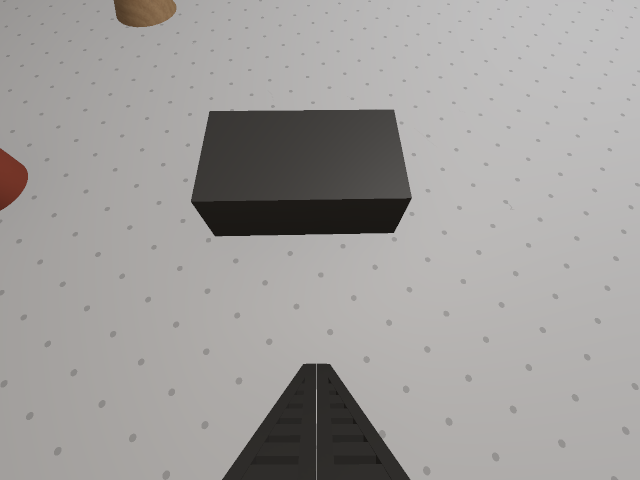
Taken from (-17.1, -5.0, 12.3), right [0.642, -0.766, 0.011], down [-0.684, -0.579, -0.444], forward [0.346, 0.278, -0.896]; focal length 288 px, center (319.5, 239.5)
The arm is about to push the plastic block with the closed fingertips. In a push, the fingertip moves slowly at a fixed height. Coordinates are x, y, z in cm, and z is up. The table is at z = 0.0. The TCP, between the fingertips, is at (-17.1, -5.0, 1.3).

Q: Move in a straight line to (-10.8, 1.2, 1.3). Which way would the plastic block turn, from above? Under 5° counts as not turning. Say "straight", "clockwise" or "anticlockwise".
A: straight

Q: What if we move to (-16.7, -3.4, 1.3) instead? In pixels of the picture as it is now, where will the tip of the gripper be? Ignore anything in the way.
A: (289, 341)

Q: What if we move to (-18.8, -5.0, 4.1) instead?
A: (270, 443)

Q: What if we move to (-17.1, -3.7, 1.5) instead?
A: (286, 354)
